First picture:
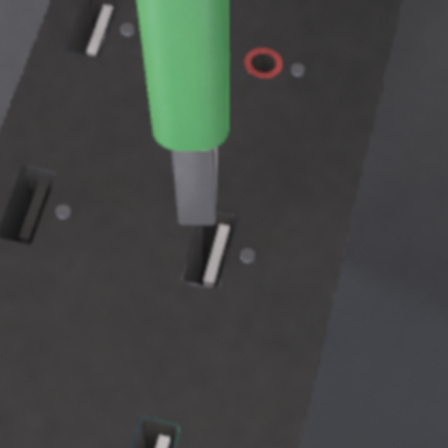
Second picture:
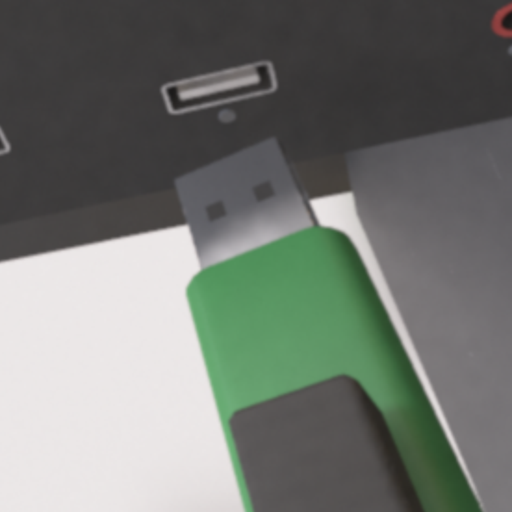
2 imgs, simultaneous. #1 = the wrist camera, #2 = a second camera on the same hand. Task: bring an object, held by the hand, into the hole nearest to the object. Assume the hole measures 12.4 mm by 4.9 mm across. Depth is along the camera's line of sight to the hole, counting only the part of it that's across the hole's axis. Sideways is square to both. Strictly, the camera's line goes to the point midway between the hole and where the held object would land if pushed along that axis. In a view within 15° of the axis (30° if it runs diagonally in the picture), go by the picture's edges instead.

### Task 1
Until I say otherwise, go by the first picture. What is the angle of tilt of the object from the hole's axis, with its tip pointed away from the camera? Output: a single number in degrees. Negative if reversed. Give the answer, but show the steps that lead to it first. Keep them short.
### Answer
If it were straight, the object would be seen about 43° from end-on
It's seen about 46° from end-on
Its back end leans 46 - 43 = 3° further from the camera, so its tip points nearer to the camera
Final answer: -3
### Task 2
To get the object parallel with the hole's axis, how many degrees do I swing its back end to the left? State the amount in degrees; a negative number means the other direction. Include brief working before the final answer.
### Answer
Tip at (198, 187)
20 mm back along its center line: (187, 21)
If it were straight, that would be at (198, 31)
The difference has a component of 11.8 px to the left
At about 10.15 px/mm, that's 11.8 / 10.15 = 1.2 mm
Its back end leans asin(1.2 / 20) = 3° that way, so its tip points to the right
Final answer: -3
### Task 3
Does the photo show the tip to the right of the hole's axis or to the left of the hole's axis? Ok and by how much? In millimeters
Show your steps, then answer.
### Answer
Tip at (198, 187), hole at (210, 247)
Gap along the axis ≈ 11.9 mm
Pushed straight in, it lands at (198, 253)
Its miss has a component of 12.6 px to the left
Scale that way ≈ 7.21 px/mm
Offset = 12.6 / 7.21 = 1.7 mm
Final answer: left, 1.7 mm
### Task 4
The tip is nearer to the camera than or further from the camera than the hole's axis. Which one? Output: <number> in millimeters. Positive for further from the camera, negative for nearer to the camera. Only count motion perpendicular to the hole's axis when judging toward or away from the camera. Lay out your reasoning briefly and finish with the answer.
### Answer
The first picture: tip at (198, 187), hole at (210, 247)
The second picture: tip at (231, 168), hole at (219, 87)
Let g be the gap along the axis, d the offset away from the first picture's camera, and s the offset to the right in the first picture
s ≈ -1.7 mm
In the first picture it looks 6.7 mm out along the axis: 0.63 g + 0.78 d + 0.01 s = 6.7
In the second picture it looks 8.4 mm out along the axis: 0.78 g - 0.13 d + 0.61 s = 8.4
Solving: g = 11.9 mm, d = -1.0 mm
Final answer: -1.0
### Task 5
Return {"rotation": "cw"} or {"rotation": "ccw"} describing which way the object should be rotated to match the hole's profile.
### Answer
{"rotation": "cw"}
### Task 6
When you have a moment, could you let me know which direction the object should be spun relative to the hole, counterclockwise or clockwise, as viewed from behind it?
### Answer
Clockwise
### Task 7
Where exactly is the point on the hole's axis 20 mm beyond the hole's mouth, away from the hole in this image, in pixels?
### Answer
(213, 126)
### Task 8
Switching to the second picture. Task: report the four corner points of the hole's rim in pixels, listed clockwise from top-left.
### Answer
(164, 86), (268, 62), (274, 88), (172, 111)
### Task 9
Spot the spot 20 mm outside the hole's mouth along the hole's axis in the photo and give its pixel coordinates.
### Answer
(268, 242)
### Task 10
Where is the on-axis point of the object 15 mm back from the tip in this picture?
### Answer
(279, 297)
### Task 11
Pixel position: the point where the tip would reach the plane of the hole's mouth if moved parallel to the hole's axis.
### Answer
(205, 82)
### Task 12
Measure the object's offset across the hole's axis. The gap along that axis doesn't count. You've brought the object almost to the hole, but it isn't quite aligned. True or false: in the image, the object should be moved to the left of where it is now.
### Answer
False
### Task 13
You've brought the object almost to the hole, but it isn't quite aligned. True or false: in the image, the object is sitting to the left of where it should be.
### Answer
True
